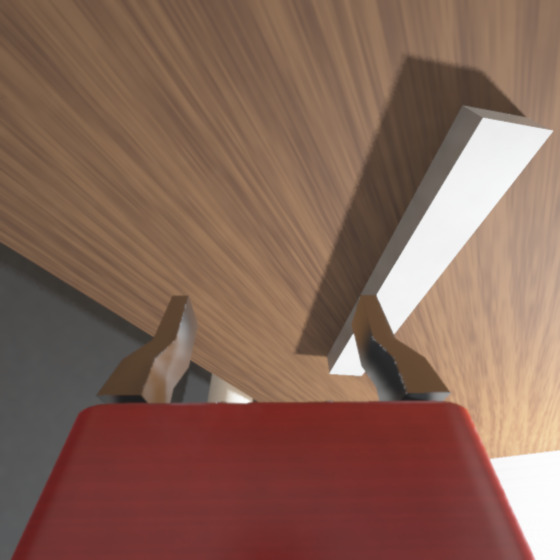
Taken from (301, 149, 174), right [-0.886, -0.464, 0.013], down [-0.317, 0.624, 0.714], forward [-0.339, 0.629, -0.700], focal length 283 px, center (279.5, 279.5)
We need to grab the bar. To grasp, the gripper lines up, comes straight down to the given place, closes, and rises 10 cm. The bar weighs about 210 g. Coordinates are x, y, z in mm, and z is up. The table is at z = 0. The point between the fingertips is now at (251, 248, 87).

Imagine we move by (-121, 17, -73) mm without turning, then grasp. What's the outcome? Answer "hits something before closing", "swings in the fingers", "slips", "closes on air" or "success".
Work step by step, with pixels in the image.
Open fingertips: (345, 293) and (438, 293)
Their height above the table: 13 mm
Way in: clear.
The fingers overlap it by 8 mm from their tips.
Width at the pads: 42 mm
Once gripped, the pads press on it about 5° from head-on.
Weight: about 210 g
Center of mass: (393, 290), 1 mm horizontally from the middle of where it's gripped
The pads can hold that.
Answer: success

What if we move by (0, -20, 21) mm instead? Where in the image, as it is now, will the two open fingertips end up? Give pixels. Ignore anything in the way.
(197, 323) and (398, 323)

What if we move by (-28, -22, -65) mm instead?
(267, 223) and (392, 223)

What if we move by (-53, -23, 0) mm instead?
(309, 314) and (466, 314)

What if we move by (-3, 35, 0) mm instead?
(183, 346) and (322, 345)

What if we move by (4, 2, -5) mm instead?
(187, 303) and (345, 303)

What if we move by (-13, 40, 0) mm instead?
(196, 354) and (330, 353)

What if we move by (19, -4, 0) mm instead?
(154, 293) and (328, 293)

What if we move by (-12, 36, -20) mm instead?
(203, 323) and (329, 322)
